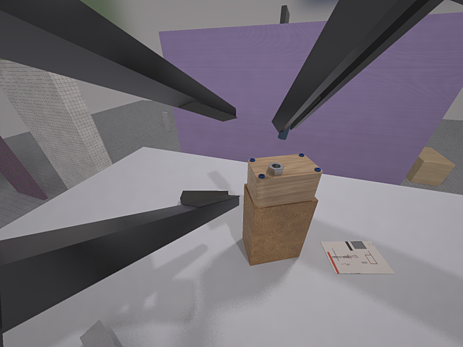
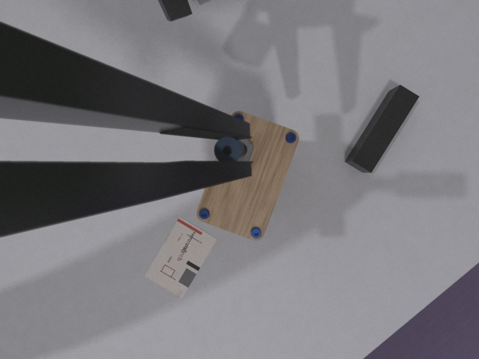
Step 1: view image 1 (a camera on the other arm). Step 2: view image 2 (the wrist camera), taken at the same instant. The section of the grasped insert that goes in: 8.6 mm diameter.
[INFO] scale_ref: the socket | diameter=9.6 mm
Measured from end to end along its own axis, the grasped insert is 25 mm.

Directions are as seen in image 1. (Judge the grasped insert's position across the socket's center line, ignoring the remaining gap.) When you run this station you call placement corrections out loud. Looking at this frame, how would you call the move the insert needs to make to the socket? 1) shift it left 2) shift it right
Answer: 1

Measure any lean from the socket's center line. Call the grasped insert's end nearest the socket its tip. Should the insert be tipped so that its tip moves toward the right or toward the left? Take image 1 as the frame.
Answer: Its tip should move toward the right.

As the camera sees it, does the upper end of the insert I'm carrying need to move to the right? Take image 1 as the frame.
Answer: No

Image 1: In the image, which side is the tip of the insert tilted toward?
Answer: Left
